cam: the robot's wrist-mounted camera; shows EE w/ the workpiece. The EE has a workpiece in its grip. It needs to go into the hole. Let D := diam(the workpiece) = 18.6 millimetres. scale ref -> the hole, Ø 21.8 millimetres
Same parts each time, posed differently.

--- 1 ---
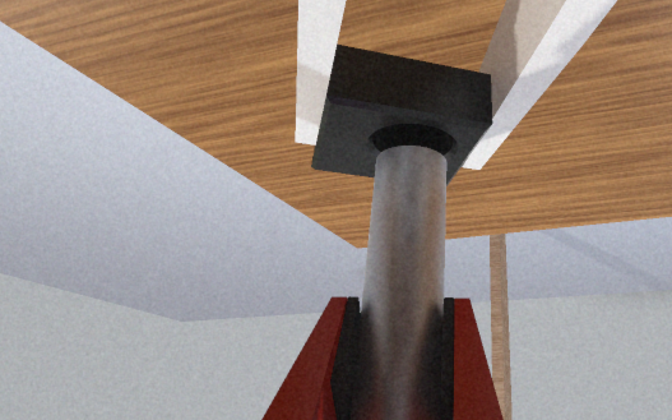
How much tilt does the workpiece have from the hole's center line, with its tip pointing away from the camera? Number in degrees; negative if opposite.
0
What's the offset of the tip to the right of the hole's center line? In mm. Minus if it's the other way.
0
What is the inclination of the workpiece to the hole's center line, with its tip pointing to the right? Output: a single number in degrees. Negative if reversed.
0
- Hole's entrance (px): (412, 146)

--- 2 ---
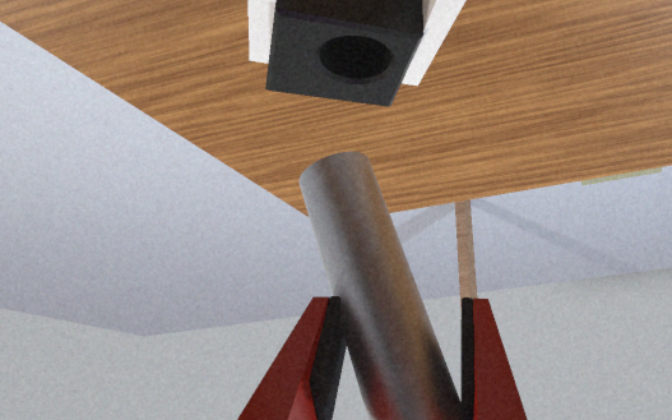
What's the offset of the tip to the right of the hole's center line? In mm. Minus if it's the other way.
-4
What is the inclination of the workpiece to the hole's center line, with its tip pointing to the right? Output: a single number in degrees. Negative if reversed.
-19
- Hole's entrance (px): (355, 61)

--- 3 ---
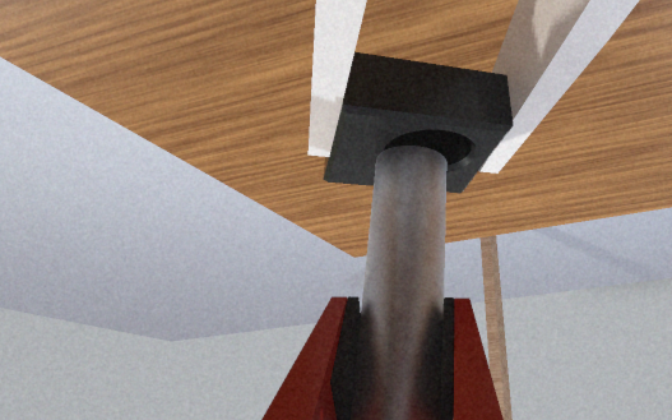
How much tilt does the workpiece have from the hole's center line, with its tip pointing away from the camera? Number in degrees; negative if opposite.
0
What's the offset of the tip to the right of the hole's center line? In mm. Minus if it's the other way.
-5
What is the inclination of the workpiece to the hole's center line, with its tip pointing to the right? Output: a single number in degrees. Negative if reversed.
3
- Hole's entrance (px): (430, 153)

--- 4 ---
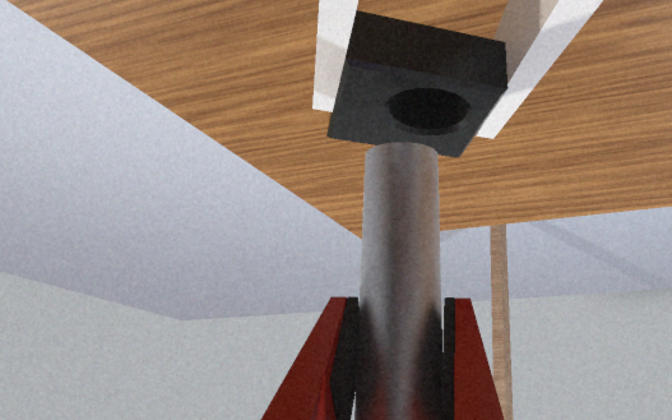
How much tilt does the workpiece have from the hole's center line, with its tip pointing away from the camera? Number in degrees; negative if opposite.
-6
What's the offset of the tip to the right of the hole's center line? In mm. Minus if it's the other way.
-6
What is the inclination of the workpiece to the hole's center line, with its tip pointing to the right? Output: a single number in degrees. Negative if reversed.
-3
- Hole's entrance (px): (428, 113)

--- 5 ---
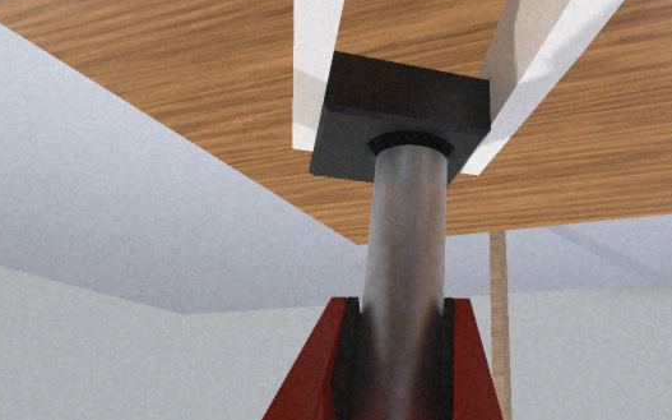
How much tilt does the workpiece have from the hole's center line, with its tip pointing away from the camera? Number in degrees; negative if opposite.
0
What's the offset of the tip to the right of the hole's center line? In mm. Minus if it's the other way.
1
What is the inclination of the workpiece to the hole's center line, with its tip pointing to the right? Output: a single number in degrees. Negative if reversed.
0
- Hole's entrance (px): (410, 153)

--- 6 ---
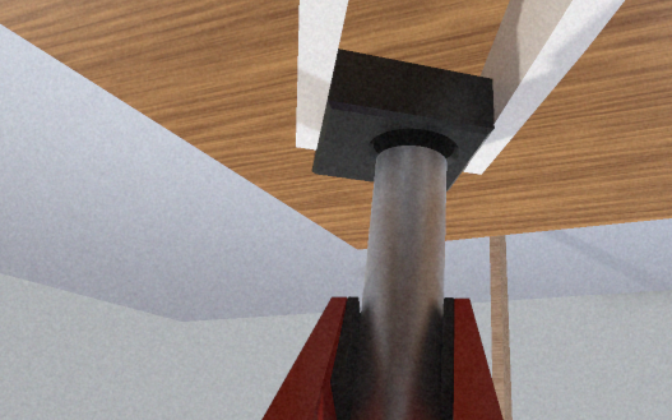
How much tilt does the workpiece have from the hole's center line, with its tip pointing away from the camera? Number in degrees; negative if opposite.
0
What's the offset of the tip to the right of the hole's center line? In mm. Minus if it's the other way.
0
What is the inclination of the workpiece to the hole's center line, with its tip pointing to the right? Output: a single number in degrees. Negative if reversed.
0
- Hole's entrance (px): (413, 151)

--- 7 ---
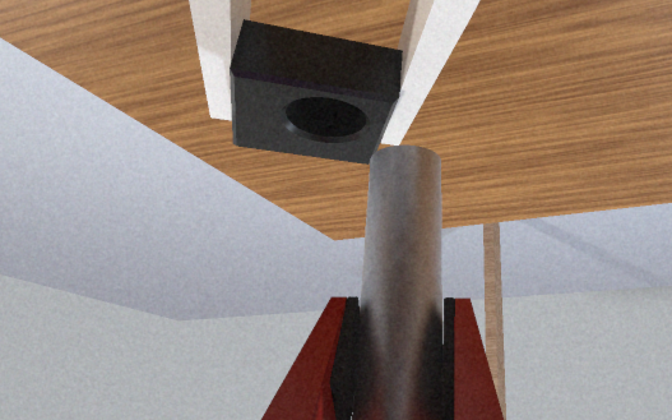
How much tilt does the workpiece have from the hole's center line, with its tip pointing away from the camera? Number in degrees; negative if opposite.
0
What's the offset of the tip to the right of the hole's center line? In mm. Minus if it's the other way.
22
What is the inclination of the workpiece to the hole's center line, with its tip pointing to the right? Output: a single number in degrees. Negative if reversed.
-1
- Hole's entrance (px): (325, 121)

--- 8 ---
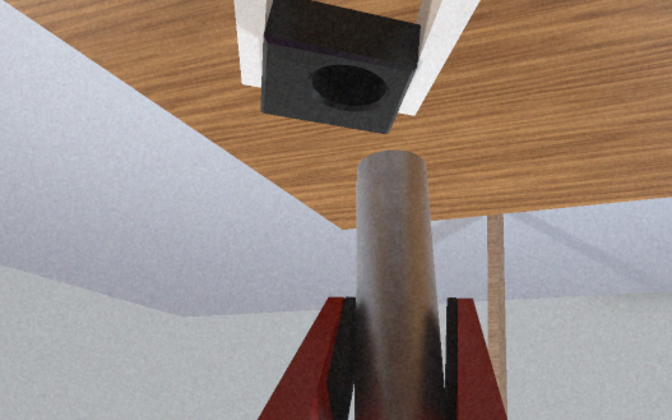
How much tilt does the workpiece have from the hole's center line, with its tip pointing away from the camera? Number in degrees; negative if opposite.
6
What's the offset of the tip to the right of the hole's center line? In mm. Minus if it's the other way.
15
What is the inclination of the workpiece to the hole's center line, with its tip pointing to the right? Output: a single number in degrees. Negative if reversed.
-6
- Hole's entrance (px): (348, 89)
